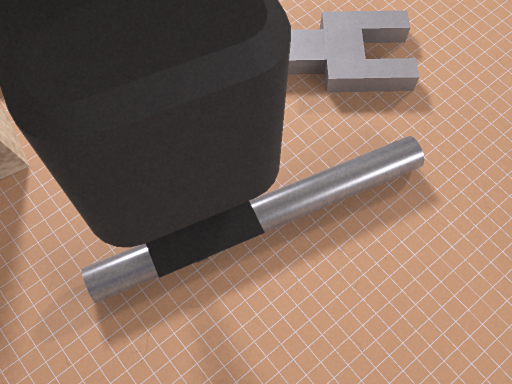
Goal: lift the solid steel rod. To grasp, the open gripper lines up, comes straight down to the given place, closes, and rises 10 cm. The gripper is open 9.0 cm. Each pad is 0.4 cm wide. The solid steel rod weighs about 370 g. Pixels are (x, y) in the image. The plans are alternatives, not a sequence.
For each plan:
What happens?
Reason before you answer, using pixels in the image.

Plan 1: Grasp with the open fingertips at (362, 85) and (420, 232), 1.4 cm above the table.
Way in: clear.
The fingers overlap it by 0.4 cm from their tips.
They meet a corner or a slope.
That's too steep for friction to hold.
Answer: It slips out of the fingers as they lift.

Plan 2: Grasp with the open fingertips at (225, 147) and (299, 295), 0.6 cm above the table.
Way in: clear.
The fingers overlap it by 1.2 cm from their tips.
Width at the pads: 1.7 cm
Once gripped, the pads press on it head-on.
Weight: about 370 g
Center of mass: (260, 214), 0.1 cm horizontally from the middle of where it's gripped
The pads can hold that.
Answer: It's held firmly, and lifts cleanly.

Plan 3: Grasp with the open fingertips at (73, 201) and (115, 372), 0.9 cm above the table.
Way in: clear.
The fingers overlap it by 0.9 cm from their tips.
Width at the pads: 1.8 cm
Once gripped, the pads press on it about 5° from head-on.
Weight: about 370 g
Center of mass: (260, 214), 8.9 cm horizontally from the middle of where it's gripped
That's more twist than the pads can resist.
Answer: It swings in the fingers, since they grip too far from its center of mass.

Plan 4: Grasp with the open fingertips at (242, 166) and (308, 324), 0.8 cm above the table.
Way in: clear.
The fingers overlap it by 1.0 cm from their tips.
Width at the pads: 1.7 cm
Once gripped, the pads press on it head-on.
Weight: about 370 g
Center of mass: (260, 214), 0.2 cm horizontally from the middle of where it's gripped
The pads can hold that.
Answer: It's held firmly, and lifts cleanly.

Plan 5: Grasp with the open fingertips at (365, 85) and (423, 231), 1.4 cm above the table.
Way in: clear.
The fingers overlap it by 0.4 cm from their tips.
They meet a corner or a slope.
That's too steep for friction to hold.
Answer: It slips out of the fingers as they lift.

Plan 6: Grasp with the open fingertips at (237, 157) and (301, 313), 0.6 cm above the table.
Way in: clear.
The fingers overlap it by 1.2 cm from their tips.
Width at the pads: 1.7 cm
Once gripped, the pads press on it head-on.
Weight: about 370 g
Center of mass: (260, 214), 0.2 cm horizontally from the middle of where it's gripped
The pads can hold that.
Answer: It's held firmly, and lifts cleanly.
